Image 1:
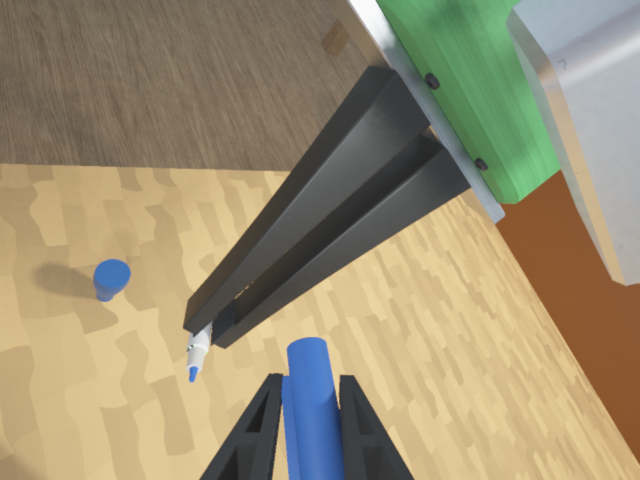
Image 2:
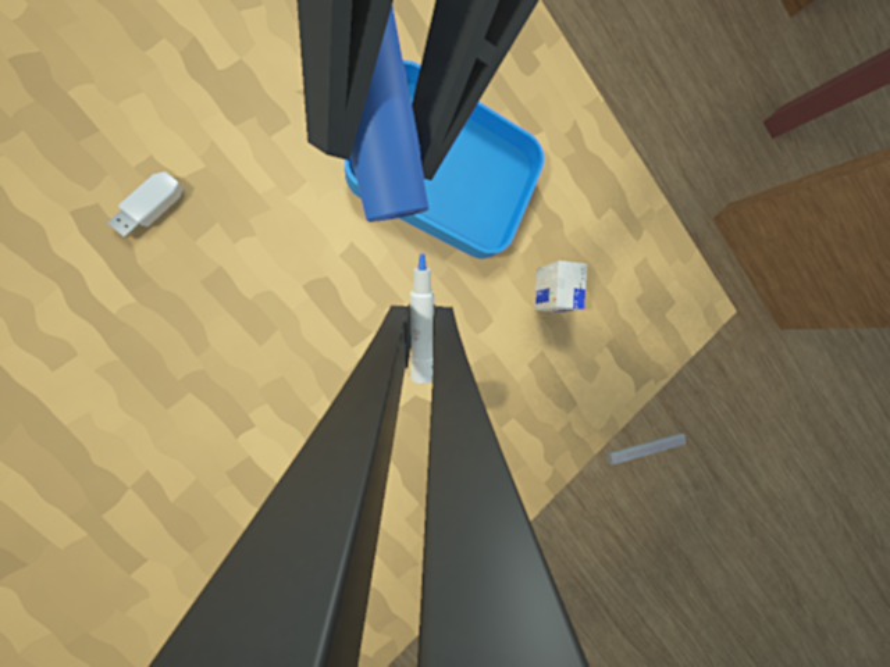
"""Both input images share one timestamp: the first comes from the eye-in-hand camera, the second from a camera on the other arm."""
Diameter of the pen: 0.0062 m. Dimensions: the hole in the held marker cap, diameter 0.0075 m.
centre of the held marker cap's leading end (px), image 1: [306, 345]
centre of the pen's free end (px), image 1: [191, 380]
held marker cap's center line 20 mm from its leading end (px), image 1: [318, 425]
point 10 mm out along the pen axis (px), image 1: [186, 407]
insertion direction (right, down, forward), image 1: [-0.15, -0.56, 0.82]
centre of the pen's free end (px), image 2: [422, 254]
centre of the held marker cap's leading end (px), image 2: [398, 216]
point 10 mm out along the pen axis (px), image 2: [422, 222]
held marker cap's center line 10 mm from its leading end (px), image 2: [385, 155]
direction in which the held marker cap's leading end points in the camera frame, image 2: [0.18, 0.95, 0.25]
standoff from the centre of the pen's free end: 17.2 mm
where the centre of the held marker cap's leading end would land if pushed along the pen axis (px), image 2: [400, 309]
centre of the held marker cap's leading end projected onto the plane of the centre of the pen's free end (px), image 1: [300, 301]
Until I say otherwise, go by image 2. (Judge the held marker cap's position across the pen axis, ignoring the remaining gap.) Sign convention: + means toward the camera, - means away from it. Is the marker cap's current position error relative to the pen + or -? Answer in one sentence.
The error is +.
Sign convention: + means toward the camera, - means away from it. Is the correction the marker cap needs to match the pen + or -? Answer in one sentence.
The correction is -.
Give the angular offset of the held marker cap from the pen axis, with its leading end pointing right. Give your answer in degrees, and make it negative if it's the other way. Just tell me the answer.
11.0
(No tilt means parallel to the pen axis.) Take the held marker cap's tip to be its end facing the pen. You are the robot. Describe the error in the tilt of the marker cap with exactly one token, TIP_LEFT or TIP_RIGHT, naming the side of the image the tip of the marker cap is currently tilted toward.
TIP_RIGHT
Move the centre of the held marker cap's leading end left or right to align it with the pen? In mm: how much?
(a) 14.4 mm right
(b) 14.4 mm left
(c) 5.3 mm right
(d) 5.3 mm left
c
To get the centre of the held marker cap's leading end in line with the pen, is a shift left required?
no
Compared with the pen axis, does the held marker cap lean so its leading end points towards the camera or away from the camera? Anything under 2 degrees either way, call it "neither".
towards
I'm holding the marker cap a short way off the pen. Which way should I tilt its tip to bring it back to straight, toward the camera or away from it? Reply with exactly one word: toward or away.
away
